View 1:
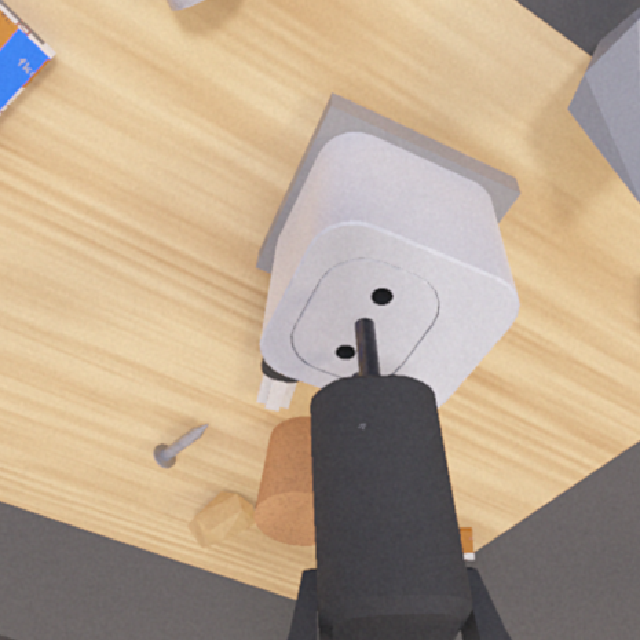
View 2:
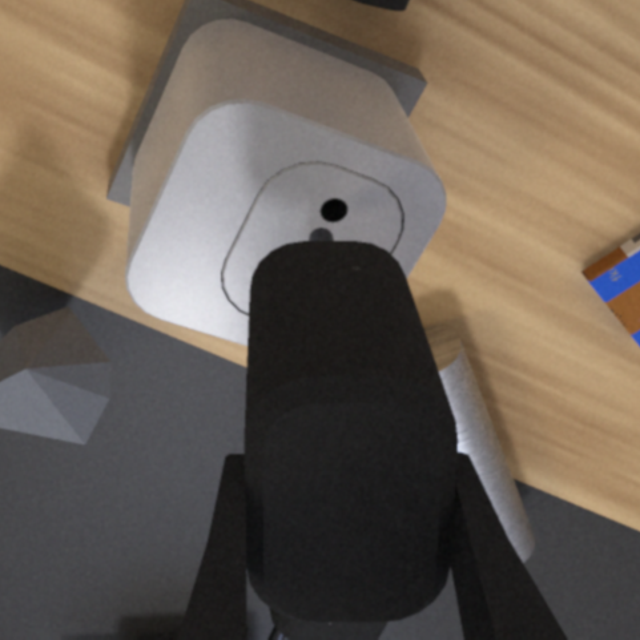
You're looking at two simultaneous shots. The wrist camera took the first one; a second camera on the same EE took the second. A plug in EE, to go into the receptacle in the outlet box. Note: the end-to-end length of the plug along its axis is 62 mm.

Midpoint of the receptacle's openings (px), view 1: (363, 325)
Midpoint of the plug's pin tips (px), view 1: (362, 350)
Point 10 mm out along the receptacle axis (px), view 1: (363, 354)
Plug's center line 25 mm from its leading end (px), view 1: (372, 448)
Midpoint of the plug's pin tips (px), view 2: (320, 287)
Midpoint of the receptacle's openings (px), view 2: (311, 251)
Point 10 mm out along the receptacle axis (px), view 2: (319, 281)
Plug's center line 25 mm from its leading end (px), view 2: (329, 357)
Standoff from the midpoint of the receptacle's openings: 10.0 mm
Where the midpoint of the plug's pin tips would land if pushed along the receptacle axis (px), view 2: (312, 256)
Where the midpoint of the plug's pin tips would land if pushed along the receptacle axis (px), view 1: (362, 321)
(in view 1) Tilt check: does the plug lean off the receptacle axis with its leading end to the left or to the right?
Left
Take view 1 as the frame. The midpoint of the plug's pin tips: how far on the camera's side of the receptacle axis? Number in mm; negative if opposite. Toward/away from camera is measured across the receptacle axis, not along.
1.3
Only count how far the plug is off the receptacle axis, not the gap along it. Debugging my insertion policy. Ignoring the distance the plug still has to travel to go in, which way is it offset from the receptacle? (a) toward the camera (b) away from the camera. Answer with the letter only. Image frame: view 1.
a
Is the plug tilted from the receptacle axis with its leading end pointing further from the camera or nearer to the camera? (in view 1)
Nearer
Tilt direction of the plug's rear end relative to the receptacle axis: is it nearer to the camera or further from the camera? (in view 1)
Further
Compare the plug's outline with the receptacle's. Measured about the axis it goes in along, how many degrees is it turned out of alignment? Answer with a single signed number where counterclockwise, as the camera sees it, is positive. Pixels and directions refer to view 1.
+24.4 degrees
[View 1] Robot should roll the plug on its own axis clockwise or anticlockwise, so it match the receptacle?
clockwise
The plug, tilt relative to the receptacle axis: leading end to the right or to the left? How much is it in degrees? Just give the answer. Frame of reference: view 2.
2.7° right
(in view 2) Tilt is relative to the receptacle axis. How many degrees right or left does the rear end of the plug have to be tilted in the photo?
2.7° right.
